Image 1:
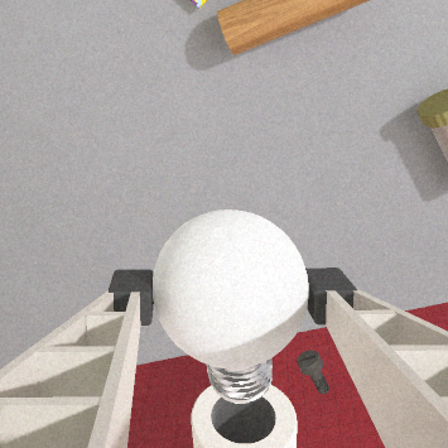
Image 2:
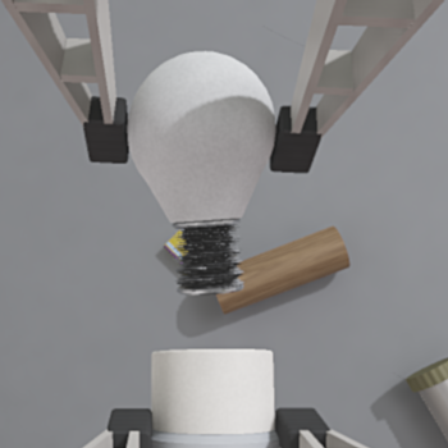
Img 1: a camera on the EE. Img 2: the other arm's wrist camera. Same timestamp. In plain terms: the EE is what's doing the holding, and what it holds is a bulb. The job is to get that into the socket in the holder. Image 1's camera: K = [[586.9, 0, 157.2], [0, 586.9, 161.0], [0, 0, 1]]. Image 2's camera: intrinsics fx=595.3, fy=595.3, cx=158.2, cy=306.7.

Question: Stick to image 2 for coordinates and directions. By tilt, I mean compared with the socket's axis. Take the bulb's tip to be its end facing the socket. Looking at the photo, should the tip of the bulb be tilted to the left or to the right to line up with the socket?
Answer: To the left.
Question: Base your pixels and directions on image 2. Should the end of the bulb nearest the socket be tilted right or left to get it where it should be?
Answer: left
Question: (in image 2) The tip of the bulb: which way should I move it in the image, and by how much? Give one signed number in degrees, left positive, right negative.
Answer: 2°
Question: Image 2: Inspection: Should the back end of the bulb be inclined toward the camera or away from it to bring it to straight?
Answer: The back end should be inclined 15° away from the camera.
